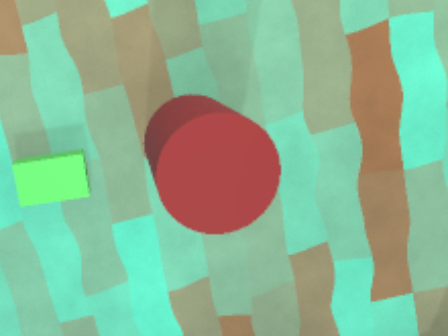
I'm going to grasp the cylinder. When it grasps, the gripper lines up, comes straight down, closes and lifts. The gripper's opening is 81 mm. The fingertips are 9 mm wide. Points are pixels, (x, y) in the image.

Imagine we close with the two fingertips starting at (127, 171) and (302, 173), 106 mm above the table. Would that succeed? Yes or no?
No
